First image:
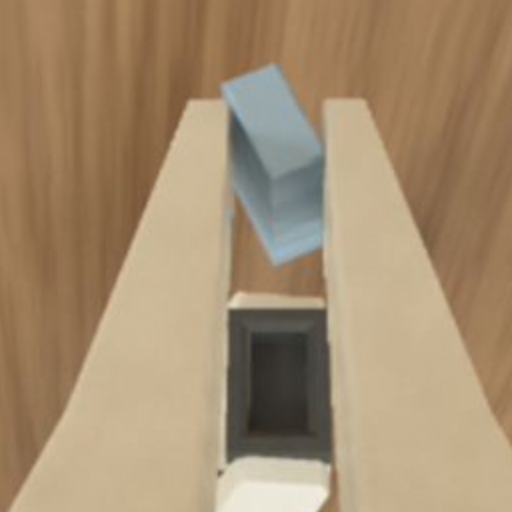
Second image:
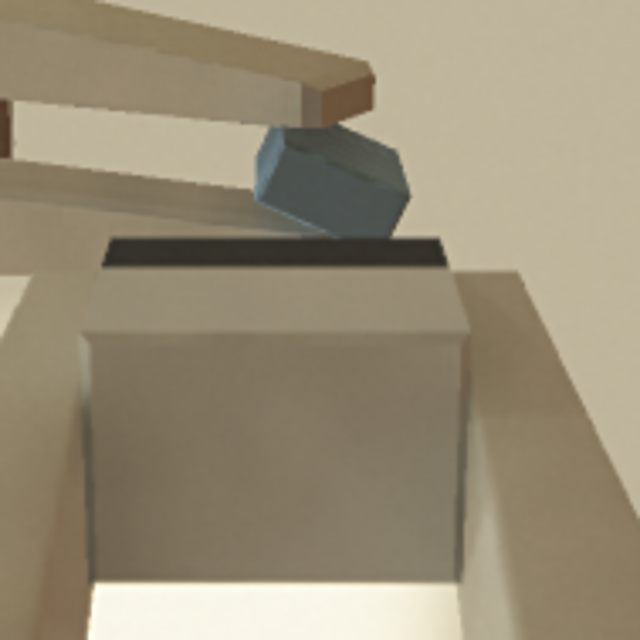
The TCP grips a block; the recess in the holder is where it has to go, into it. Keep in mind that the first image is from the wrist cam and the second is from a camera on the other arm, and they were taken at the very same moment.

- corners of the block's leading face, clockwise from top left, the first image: [234, 181], [276, 164], [318, 244], [275, 263]
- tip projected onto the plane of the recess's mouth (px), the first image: [276, 344]
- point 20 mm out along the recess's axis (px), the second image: [275, 276]
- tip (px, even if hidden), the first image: [275, 212]
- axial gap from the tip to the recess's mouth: 0.0490 m
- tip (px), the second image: [332, 200]
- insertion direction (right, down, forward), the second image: [0.00, 0.31, -0.95]
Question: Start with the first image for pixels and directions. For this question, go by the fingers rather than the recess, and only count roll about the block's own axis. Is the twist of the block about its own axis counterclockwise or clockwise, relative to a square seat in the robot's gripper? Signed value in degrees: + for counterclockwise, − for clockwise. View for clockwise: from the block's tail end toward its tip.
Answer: 25
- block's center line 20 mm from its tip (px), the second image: [327, 159]
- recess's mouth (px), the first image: [278, 377]
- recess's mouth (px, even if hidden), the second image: [275, 348]
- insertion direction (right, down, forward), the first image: [0.01, 0.54, 0.84]
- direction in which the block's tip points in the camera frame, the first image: [0.02, 0.54, 0.84]
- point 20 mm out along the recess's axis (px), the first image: [278, 333]
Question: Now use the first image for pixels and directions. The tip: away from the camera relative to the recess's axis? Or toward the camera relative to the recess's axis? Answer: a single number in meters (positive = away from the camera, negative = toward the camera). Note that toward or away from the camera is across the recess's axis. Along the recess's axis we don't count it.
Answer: 0.0057
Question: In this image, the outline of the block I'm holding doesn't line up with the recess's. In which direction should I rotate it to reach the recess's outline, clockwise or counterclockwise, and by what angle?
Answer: Clockwise, 25°.
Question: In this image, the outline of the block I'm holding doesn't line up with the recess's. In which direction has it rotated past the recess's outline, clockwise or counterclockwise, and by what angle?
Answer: Counterclockwise, 25°.
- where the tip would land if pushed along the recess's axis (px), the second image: [351, 351]
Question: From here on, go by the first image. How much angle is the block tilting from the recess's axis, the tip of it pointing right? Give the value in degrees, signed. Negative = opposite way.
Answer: 1
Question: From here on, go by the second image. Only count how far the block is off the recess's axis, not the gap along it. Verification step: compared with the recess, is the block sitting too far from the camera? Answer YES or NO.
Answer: YES
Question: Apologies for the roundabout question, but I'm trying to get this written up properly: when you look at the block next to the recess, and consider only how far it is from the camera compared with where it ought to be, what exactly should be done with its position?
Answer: Move it closer to the camera
